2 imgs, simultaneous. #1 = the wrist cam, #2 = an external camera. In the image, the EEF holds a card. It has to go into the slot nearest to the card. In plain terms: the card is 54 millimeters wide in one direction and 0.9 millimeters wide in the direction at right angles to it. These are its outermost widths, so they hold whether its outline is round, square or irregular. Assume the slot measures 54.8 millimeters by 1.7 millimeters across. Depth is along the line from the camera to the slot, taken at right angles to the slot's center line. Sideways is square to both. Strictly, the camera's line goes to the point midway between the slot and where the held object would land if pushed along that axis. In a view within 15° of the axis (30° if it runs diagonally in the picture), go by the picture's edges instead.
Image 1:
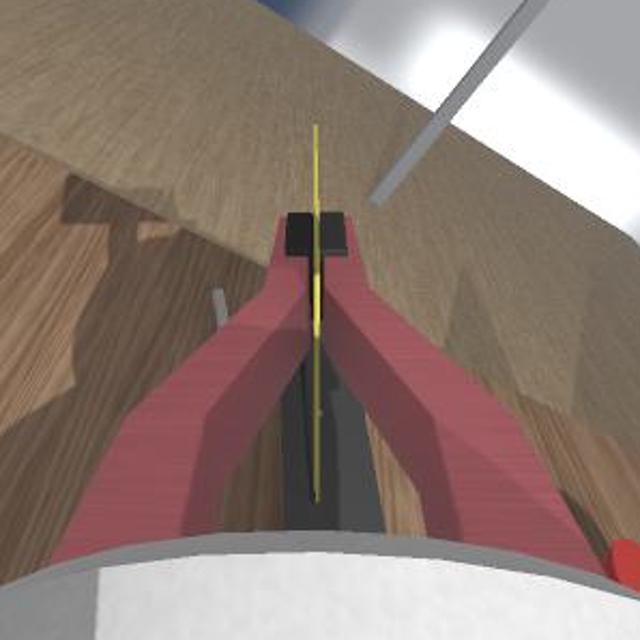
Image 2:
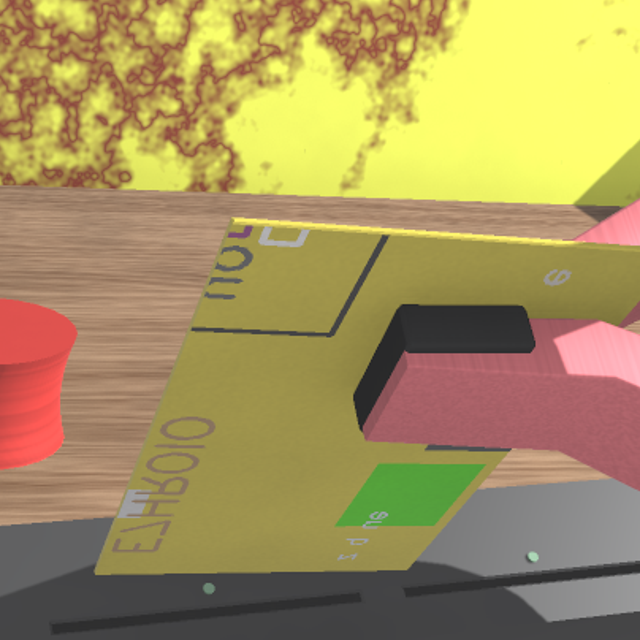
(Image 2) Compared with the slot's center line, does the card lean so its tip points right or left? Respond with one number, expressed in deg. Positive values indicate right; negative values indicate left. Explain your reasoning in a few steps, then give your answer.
Tip at x=256, y=570
50 mm back along its center line: x=357, y=410
If it were straight, that would be at x=354, y=411
The difference has a component of 1.7 px right
At about 7.54 px/mm, that's 1.7 / 7.54 = 0.2 mm
Its tail end leans asin(0.2 / 50) = 0° that way
=> 0
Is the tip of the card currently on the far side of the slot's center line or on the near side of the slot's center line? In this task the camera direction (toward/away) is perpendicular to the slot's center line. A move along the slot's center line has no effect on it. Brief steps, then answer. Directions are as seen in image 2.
Image 2: tip at x=256, y=570, slot at x=213, y=611
Image 1: tip at x=316, y=411, slot at x=306, y=414
Let g be the gap along the axis, d the offset away from image 2's camera, and s the offset to the right in image 2
s ≈ 2.6 mm
In image 2 it looks 9.4 mm out along the axis: 0.46 g + 0.89 d - 0.01 s = 9.4
In image 1 it looks 0.7 mm out along the axis: 0.55 g - 0.51 d - 0.66 s = 0.7
Solving: g = 9.6 mm, d = 5.6 mm
=> far side
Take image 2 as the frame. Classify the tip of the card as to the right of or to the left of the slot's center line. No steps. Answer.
right
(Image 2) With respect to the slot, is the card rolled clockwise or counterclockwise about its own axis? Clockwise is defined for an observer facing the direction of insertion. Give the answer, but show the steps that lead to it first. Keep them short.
Across its tip, its midline runs from x=103, y=572 to x=398, y=568
Matched to the slot, that would run from x=104, y=584 to x=396, y=557
So it's rolled about 4° clockwise
=> clockwise
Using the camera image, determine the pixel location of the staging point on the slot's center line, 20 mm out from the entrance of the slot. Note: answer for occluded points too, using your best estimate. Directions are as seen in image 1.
x=305, y=375
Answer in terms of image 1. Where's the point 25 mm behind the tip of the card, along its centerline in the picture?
x=316, y=359
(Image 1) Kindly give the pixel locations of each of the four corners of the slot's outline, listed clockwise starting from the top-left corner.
x=299, y=350, x=304, y=349, x=316, y=498, x=310, y=498
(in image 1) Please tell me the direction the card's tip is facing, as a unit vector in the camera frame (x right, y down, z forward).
[0.03, 0.83, 0.56]
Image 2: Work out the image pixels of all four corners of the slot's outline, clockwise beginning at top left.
x=55, y=622, x=357, y=591, x=359, y=600, x=57, y=632
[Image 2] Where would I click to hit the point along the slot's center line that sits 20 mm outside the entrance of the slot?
x=243, y=560
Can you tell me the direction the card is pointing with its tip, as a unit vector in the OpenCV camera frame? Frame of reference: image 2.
[-0.26, 0.49, 0.83]
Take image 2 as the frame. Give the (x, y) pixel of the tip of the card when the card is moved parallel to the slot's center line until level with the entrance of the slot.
x=241, y=593
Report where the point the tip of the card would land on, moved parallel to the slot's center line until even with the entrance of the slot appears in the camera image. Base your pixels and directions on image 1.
x=316, y=429
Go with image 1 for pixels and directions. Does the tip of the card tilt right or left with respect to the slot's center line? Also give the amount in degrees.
0°
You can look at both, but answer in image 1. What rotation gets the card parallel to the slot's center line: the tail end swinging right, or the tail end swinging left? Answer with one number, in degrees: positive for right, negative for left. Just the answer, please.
0
